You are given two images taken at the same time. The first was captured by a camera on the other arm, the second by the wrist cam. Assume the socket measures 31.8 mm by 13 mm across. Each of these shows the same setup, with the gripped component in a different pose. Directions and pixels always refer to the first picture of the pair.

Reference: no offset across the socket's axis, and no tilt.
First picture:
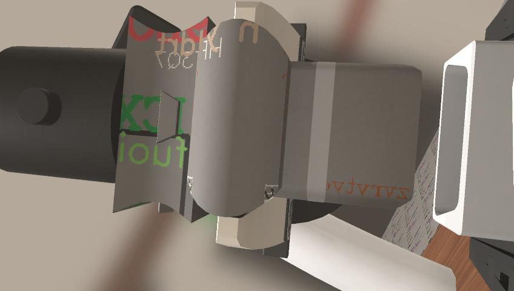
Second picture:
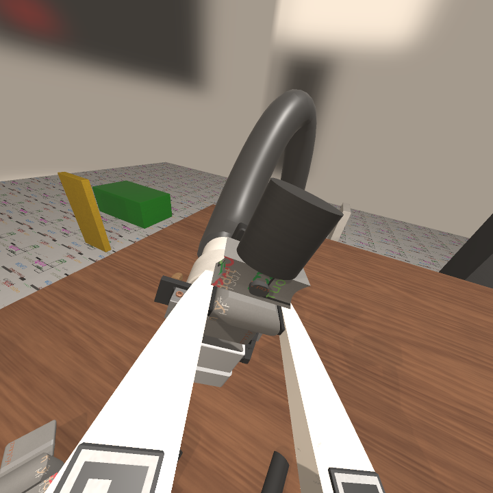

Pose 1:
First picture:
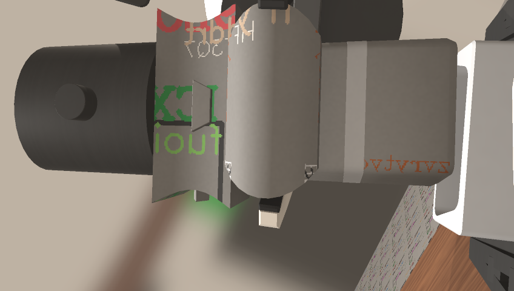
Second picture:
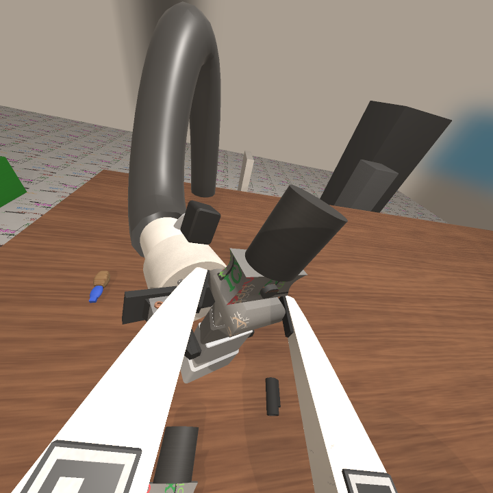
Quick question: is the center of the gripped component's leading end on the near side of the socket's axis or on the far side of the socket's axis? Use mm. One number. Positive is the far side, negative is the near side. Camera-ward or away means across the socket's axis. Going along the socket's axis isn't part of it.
0.8
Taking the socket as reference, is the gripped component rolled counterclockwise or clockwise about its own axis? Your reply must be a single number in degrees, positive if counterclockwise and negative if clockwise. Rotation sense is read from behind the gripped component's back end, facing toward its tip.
-1
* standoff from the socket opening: 1.1 mm

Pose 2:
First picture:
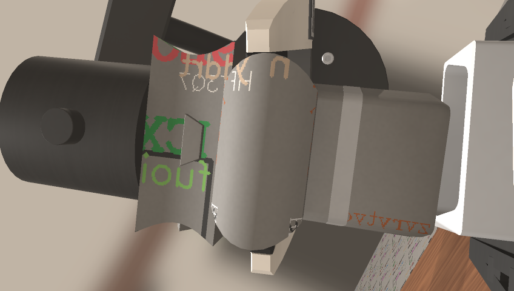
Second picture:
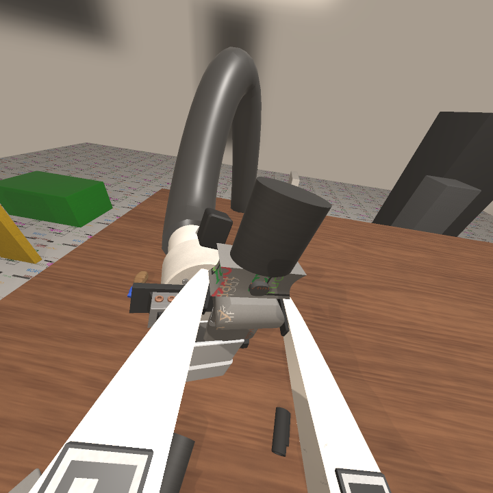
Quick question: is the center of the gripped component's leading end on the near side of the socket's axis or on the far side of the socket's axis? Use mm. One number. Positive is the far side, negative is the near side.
1.2
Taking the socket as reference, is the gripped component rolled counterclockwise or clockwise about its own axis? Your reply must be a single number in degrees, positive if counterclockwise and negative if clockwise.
-3
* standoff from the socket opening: 2.4 mm

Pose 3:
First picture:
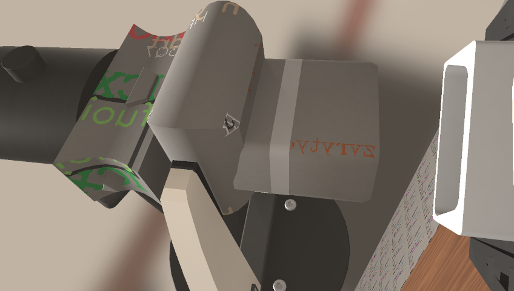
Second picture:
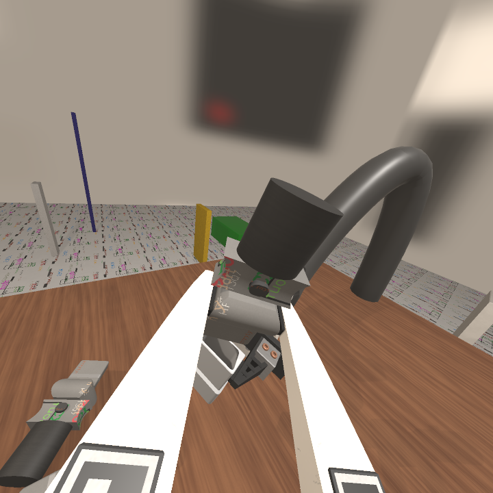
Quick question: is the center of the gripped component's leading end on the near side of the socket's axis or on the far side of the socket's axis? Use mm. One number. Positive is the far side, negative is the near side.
0.7
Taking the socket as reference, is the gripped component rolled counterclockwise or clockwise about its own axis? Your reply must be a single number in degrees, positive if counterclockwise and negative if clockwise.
33
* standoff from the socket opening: 14.5 mm

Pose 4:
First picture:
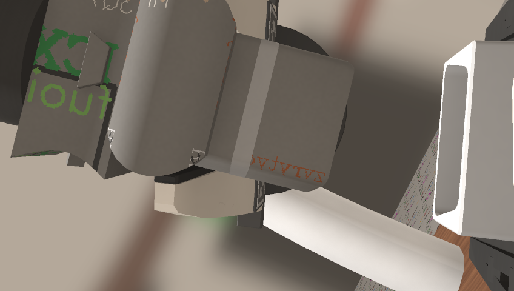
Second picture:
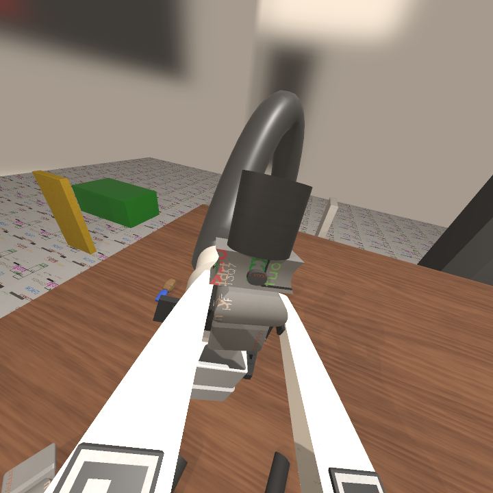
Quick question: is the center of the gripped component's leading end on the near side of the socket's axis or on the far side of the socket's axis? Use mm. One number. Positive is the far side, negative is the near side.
2.3
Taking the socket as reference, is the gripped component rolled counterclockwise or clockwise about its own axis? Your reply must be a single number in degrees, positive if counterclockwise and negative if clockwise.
0
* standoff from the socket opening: 22.5 mm
